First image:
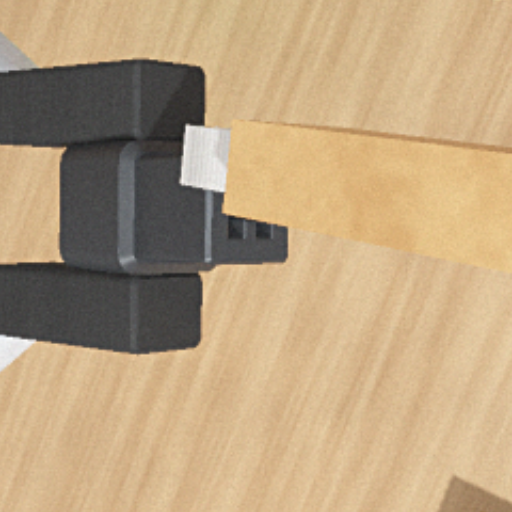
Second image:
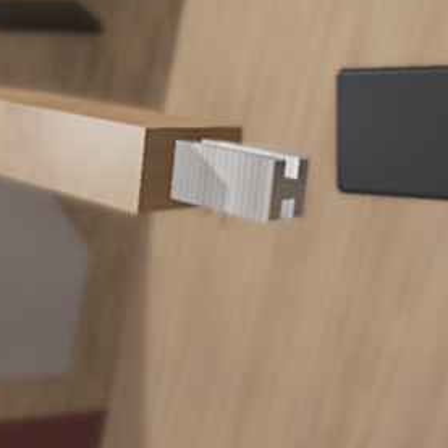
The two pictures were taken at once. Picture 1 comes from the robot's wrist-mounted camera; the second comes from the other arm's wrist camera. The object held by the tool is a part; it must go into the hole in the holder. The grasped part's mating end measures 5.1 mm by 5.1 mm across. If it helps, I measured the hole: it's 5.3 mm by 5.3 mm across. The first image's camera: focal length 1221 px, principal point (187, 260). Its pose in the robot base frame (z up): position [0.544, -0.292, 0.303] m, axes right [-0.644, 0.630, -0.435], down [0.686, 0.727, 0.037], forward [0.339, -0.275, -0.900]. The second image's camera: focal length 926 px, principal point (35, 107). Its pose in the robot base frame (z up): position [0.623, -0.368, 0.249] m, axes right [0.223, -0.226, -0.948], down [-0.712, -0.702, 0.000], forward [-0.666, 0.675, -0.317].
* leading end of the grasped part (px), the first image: (203, 155)
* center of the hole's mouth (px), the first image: (251, 209)
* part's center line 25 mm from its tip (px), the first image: (435, 192)
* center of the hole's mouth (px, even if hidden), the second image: (362, 130)
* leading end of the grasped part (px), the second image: (289, 189)
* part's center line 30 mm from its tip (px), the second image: (45, 135)
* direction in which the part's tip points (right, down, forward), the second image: [0.64, 0.12, -0.75]
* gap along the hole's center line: 2.4 mm
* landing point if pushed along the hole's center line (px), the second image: (317, 191)
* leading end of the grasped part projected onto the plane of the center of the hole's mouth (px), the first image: (186, 155)
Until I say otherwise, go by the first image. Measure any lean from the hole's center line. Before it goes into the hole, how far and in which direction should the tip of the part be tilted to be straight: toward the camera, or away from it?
4° away from the camera
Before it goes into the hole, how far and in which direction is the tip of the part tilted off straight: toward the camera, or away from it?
4° toward the camera
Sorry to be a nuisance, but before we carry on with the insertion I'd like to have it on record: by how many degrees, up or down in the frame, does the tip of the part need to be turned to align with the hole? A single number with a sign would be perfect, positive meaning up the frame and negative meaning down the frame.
-7°
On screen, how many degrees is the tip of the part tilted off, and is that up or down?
7°, up
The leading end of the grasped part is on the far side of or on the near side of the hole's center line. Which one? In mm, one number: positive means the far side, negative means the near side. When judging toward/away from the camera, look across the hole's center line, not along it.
-7.6
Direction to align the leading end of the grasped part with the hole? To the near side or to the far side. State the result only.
far side
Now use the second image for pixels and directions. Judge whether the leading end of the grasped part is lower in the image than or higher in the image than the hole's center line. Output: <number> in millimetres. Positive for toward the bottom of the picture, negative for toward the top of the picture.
5.2
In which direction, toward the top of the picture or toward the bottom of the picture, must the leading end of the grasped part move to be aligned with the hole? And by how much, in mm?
up, 5.2 mm
